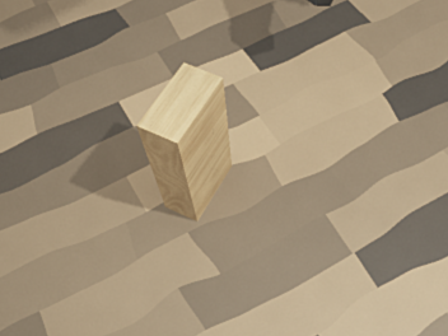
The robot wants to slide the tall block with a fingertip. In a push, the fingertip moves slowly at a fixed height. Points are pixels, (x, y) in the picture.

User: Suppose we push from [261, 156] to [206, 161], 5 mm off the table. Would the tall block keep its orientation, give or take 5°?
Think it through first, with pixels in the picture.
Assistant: In the picture, it goes mostly left.
The center of mass is at [191, 148]. Projected to the push's height, it's at [198, 182].
The push's line passes above the center of mass.
Pushing left, above the center of mass, turns it counterclockwise.
Answer: No
